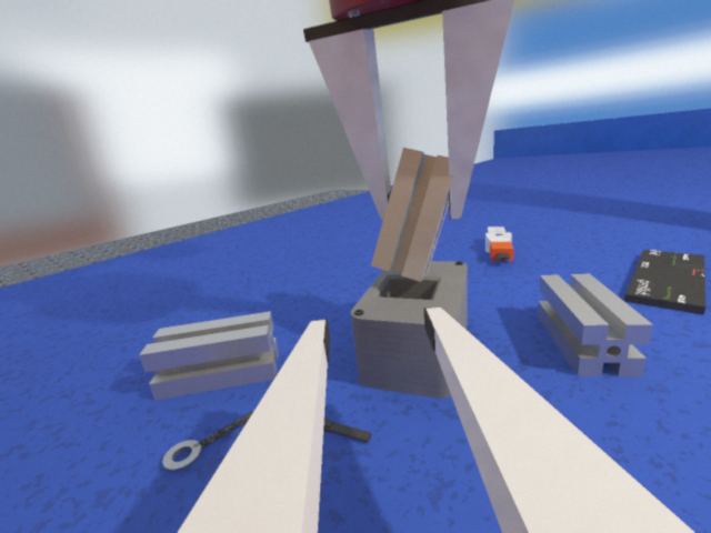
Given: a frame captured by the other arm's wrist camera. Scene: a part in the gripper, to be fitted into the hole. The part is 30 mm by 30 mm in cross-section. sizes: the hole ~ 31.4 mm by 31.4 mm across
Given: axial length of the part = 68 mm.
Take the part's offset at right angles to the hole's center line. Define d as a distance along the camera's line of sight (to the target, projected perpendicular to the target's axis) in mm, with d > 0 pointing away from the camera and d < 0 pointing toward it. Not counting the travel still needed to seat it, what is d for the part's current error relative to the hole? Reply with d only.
6.0
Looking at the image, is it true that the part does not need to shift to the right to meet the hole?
No
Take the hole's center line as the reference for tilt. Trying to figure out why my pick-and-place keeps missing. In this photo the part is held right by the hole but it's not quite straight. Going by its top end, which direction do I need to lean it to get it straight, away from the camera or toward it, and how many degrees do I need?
Toward the camera, 9°
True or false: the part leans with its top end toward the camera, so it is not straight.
False
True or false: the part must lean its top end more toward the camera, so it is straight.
True
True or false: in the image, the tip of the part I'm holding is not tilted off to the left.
False
